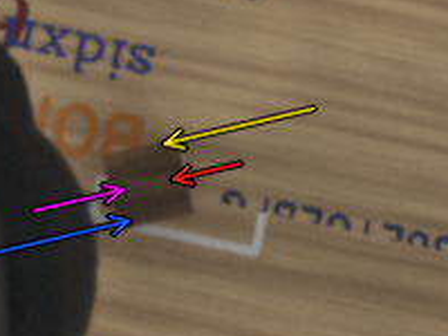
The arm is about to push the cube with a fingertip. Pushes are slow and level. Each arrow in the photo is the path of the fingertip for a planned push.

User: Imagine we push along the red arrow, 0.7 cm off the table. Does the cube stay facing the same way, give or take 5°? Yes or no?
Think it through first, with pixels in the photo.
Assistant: The push goes from (240, 163) to (173, 179).
In the photo, it goes mostly left.
The center of mass is at (147, 184).
The push's line passes through the center of mass.
Pushing left, through the center of mass, slides it with almost no turn.
Answer: Yes
